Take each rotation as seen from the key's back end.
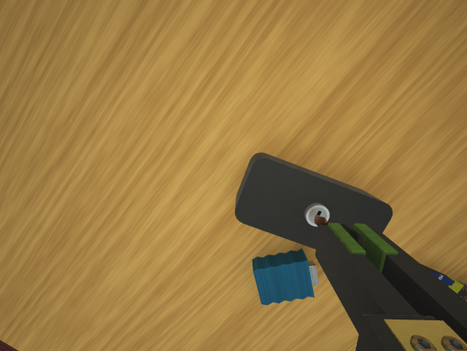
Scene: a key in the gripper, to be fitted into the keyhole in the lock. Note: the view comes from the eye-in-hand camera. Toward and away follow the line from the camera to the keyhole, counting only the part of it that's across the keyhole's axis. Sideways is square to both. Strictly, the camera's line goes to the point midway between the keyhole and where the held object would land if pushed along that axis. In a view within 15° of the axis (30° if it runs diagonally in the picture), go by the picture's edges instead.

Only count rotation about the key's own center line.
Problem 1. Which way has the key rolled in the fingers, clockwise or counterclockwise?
Clockwise
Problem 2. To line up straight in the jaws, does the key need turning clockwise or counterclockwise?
Counterclockwise
